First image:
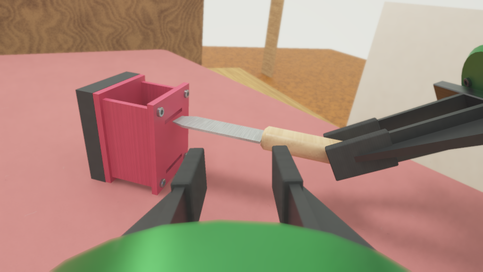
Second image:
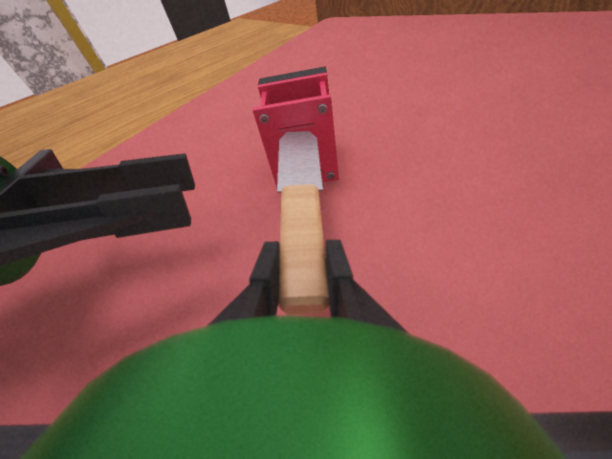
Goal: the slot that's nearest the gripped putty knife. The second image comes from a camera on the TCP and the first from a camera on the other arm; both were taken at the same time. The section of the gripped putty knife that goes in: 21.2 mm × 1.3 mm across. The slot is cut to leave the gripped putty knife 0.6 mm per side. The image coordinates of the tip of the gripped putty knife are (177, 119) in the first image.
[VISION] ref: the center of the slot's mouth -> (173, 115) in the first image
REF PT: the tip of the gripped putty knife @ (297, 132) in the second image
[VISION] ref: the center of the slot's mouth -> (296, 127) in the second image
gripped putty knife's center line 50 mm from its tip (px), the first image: (258, 135)
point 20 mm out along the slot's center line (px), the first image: (205, 122)
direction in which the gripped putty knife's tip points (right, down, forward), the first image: [-0.97, -0.20, 0.15]
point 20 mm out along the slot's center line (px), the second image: (296, 146)
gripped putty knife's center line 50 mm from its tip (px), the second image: (299, 187)
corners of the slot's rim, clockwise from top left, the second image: (277, 128), (315, 122), (315, 126), (278, 132)
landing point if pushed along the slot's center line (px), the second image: (297, 130)
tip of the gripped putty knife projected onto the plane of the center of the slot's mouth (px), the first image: (174, 118)
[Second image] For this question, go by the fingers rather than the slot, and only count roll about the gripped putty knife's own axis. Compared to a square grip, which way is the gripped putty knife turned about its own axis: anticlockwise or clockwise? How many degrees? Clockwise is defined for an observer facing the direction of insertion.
0°
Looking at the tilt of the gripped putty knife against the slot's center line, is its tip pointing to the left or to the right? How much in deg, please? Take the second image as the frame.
left, 1°
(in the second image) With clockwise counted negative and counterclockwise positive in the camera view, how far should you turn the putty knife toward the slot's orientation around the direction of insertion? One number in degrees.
+8°
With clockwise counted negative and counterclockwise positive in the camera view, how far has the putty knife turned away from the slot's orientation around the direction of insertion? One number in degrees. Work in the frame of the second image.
-8°
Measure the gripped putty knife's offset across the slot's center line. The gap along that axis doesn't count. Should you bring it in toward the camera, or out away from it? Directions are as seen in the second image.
In toward the camera
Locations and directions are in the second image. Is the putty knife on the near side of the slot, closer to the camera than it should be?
No
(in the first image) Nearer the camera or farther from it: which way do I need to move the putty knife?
Nearer the camera.
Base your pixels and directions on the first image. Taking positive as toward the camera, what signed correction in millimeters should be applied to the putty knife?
+1.1 mm
